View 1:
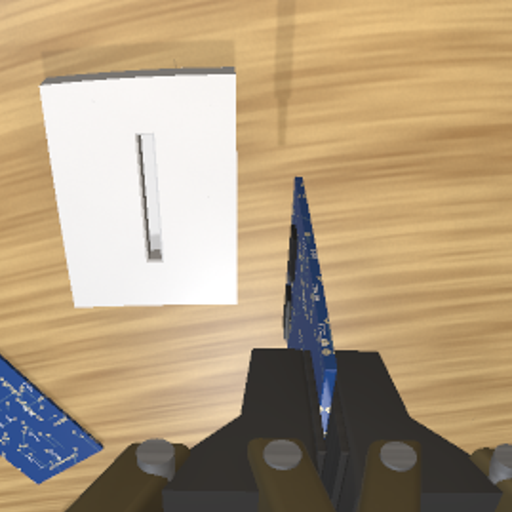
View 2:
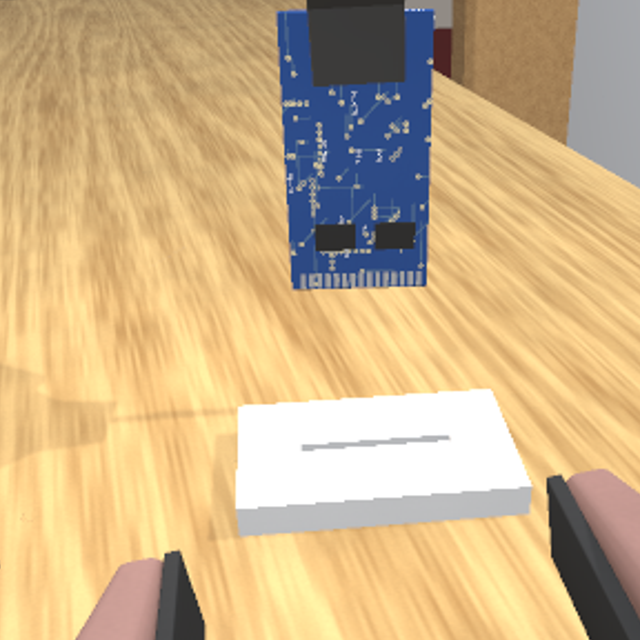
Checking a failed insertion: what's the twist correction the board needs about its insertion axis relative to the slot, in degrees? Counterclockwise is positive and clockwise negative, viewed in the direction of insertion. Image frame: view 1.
1.8°
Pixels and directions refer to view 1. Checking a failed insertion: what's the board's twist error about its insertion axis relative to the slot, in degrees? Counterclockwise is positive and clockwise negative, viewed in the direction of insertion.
-1.8°
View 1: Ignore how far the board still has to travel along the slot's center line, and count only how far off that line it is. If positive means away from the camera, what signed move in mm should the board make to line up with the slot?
+1.9 mm
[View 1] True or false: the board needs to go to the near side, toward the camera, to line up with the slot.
False
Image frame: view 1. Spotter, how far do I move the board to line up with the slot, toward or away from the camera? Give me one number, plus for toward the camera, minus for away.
-1.9 mm
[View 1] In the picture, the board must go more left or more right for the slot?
More left
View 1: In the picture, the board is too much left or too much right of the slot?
Too much right
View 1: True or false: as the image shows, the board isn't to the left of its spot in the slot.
True
